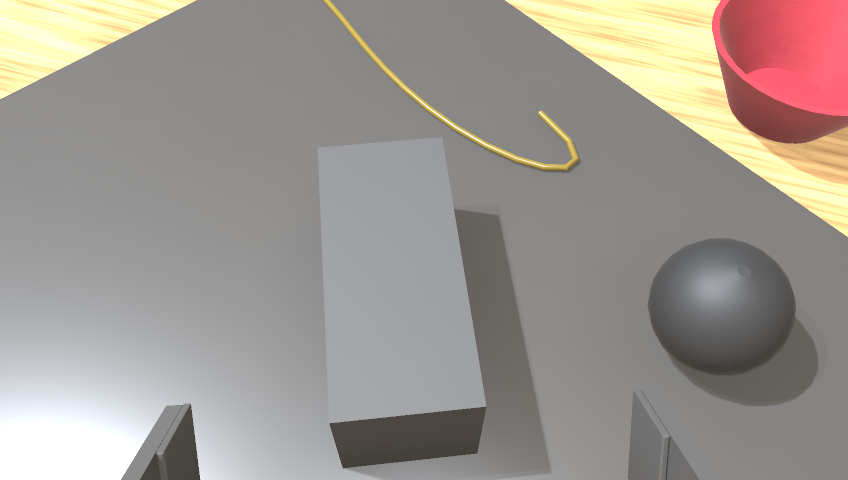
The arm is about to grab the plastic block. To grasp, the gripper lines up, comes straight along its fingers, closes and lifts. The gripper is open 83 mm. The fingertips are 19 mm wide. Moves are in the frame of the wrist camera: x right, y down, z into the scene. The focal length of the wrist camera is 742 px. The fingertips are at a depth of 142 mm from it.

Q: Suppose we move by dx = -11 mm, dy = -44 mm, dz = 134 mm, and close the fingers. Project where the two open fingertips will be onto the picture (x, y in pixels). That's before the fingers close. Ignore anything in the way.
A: (277, 228) and (499, 222)

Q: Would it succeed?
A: No.
